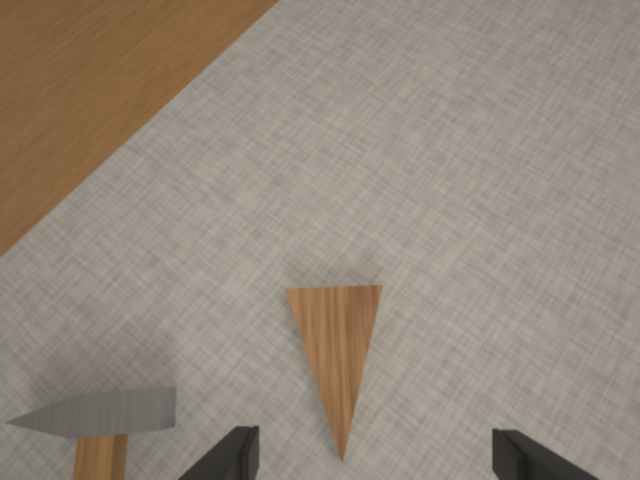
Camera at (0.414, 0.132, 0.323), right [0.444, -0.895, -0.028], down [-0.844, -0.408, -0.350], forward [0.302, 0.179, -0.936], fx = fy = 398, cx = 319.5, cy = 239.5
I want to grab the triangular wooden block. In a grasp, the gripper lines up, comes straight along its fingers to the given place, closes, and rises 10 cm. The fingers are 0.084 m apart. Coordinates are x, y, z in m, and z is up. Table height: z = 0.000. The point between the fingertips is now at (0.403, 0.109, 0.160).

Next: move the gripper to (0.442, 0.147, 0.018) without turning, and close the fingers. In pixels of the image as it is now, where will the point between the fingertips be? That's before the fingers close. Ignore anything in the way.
(330, 343)

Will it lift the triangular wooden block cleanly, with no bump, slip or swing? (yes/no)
no

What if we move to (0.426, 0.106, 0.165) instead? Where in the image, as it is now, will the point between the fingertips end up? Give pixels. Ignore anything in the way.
(408, 390)

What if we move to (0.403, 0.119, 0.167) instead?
(351, 436)
